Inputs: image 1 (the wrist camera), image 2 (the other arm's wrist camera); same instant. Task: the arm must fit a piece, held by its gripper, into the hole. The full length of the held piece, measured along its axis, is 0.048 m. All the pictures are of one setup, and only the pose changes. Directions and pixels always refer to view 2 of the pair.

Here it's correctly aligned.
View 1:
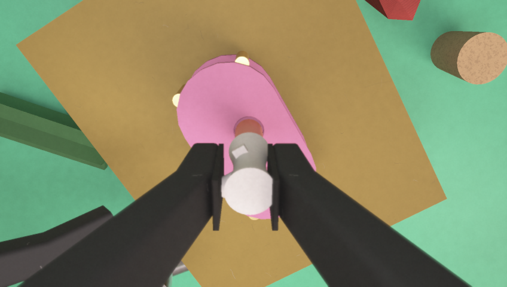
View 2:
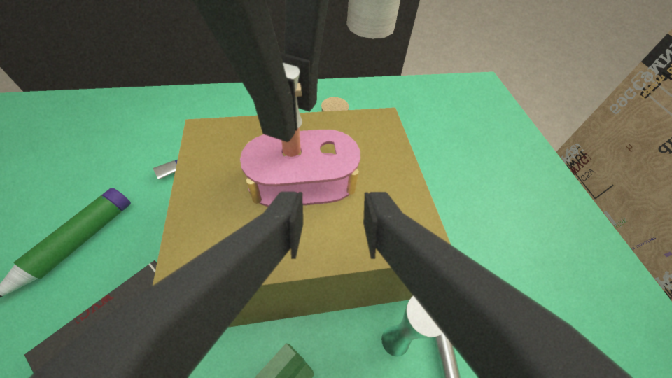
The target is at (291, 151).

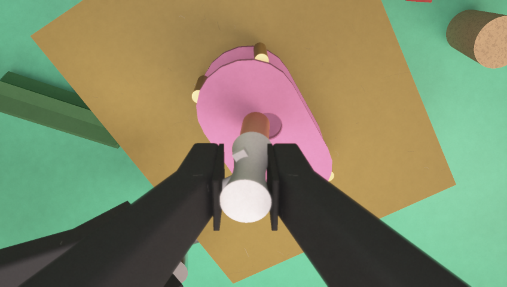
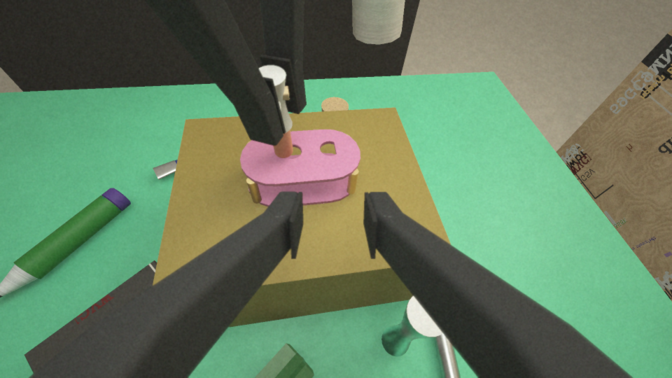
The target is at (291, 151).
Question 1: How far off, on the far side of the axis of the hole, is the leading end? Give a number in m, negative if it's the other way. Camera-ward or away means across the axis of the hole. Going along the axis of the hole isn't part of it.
-0.0023

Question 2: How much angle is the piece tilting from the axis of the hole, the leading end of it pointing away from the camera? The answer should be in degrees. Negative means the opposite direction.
+4

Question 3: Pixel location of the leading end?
(283, 151)

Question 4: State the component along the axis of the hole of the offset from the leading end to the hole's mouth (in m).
0.0030

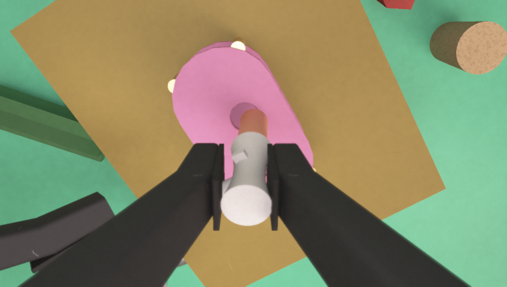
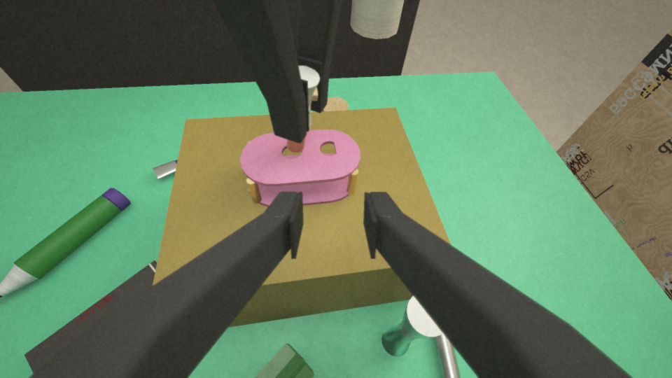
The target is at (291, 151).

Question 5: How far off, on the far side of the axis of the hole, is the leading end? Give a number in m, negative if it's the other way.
+0.0024

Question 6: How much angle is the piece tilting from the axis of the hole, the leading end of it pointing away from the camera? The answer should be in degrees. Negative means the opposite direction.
+8

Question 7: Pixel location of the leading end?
(295, 145)

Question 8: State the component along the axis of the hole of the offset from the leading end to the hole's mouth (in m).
0.0015

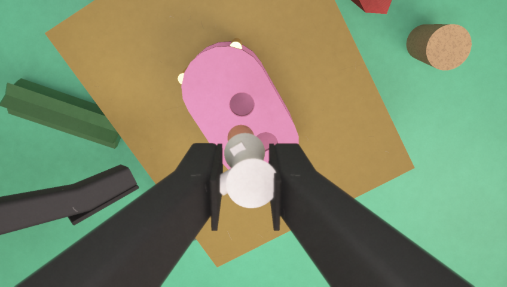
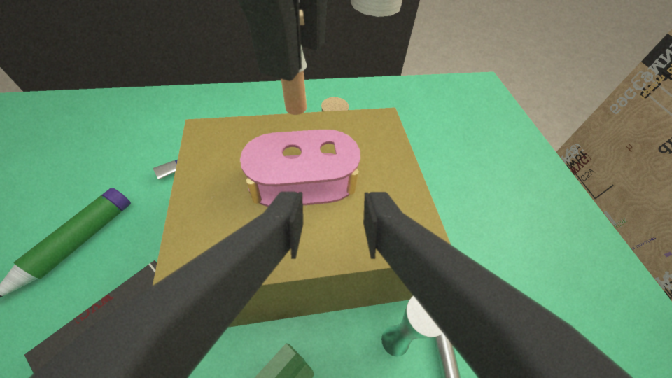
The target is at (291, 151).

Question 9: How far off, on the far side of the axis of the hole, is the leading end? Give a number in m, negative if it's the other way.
-0.0023

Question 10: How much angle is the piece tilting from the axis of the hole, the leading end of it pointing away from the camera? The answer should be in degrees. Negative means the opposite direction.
-6

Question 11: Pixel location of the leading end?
(296, 108)

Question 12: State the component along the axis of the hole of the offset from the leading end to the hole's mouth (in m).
0.0304

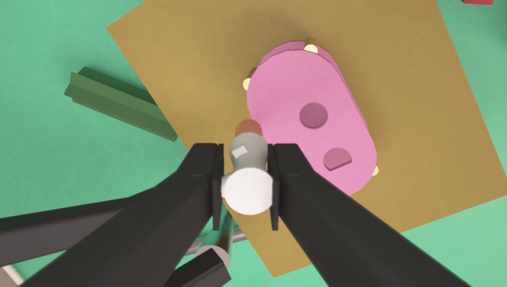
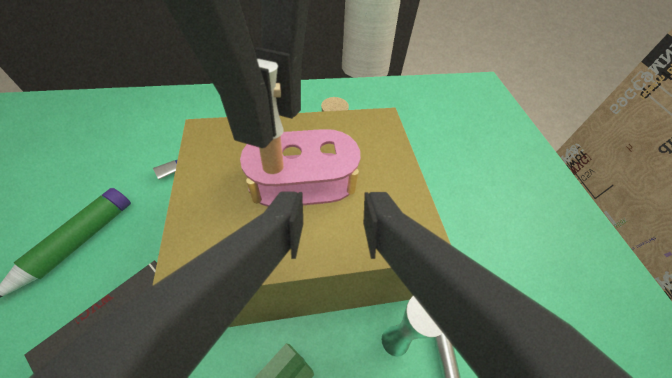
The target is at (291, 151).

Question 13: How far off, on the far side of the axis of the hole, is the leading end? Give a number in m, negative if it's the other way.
-0.0206

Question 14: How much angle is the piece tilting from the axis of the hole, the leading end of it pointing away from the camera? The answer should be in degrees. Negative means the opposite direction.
-9

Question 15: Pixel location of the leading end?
(273, 167)

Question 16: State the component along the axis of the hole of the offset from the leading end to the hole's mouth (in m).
0.0123

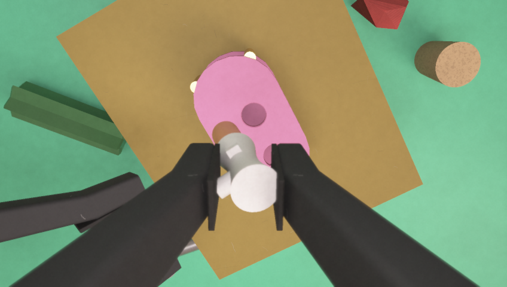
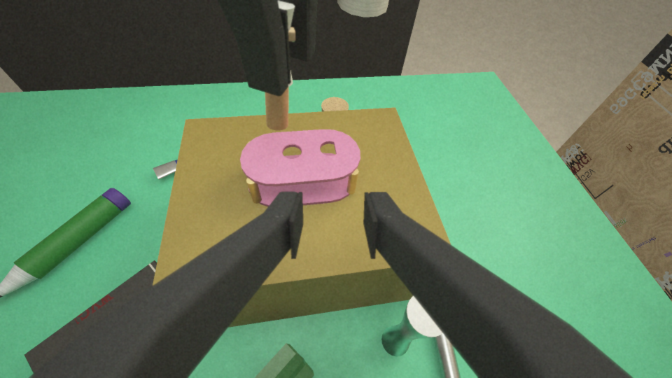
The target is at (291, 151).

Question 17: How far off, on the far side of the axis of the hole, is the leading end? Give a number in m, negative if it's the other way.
-0.0092

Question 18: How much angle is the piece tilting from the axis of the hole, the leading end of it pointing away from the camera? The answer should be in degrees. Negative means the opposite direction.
-10

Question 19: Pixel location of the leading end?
(277, 124)

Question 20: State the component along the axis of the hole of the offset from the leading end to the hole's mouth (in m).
0.0278
